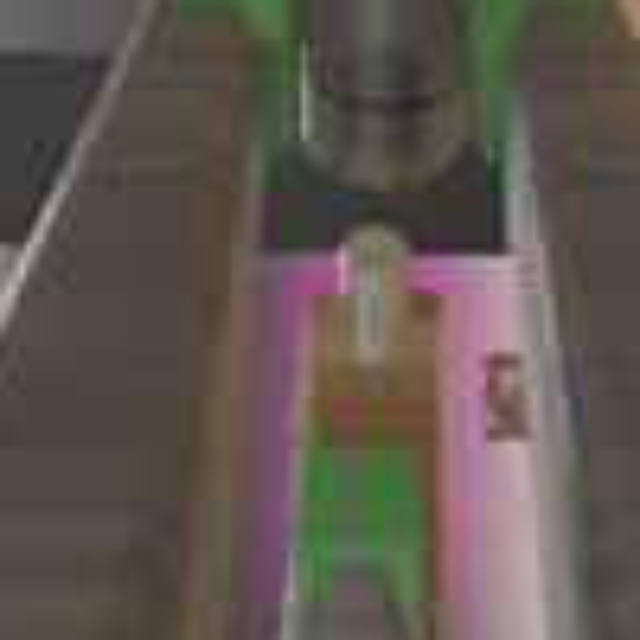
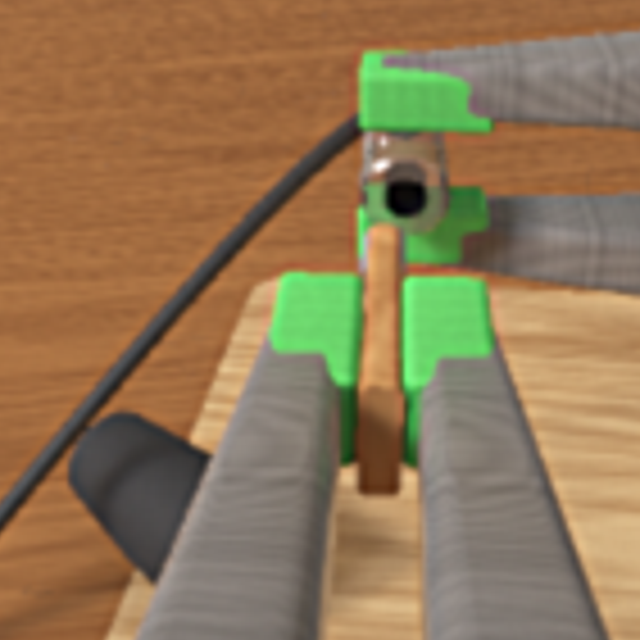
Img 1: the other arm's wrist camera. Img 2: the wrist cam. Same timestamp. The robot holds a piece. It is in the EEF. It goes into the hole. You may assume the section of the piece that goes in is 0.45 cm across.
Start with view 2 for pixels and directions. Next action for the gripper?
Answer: Shift the piece 2 mm right and 1 mm away from the camera. Then guide it straight in.
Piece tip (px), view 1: (375, 248)
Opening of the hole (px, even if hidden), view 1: (383, 135)
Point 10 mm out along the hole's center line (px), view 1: (383, 258)
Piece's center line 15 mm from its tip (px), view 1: (375, 412)
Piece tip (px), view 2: (384, 242)
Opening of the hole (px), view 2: (405, 198)
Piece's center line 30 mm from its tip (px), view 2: (380, 427)
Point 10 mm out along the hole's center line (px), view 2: (405, 241)
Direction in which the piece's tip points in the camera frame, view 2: [0.03, -0.38, 0.92]
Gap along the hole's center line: 11 mm
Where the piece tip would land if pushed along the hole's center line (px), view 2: (385, 193)
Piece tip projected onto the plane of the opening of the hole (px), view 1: (374, 112)
